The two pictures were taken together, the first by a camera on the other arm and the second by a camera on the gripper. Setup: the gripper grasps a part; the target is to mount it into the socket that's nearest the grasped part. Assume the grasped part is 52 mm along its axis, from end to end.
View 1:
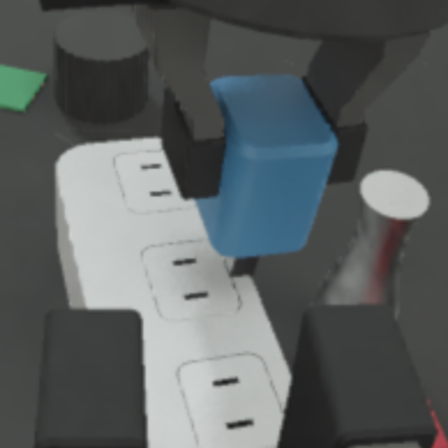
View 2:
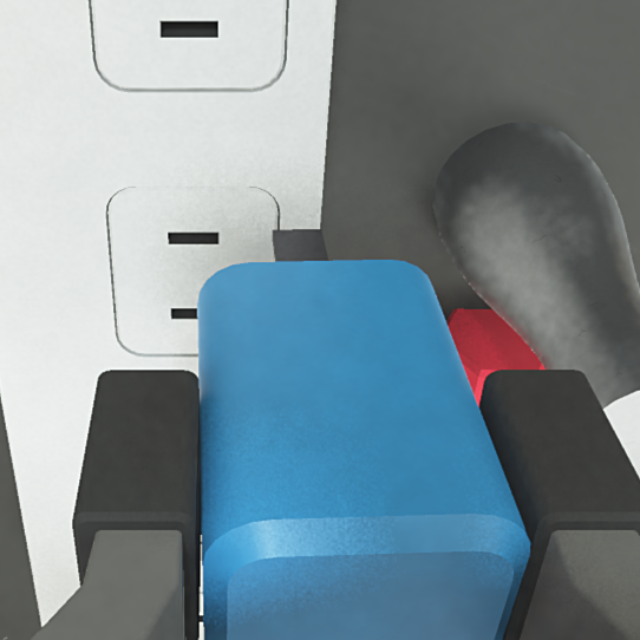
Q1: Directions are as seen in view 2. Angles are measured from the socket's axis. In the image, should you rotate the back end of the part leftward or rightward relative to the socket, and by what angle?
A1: Leftward, 2°
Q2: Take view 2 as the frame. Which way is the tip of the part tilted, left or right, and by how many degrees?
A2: Left, 2 degrees
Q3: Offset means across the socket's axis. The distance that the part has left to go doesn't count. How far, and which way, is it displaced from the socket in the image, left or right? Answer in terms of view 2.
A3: 13.5 mm right
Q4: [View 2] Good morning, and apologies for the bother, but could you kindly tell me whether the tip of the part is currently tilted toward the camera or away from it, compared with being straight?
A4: Toward
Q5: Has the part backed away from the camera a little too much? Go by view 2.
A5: No
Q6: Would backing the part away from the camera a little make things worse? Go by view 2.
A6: No
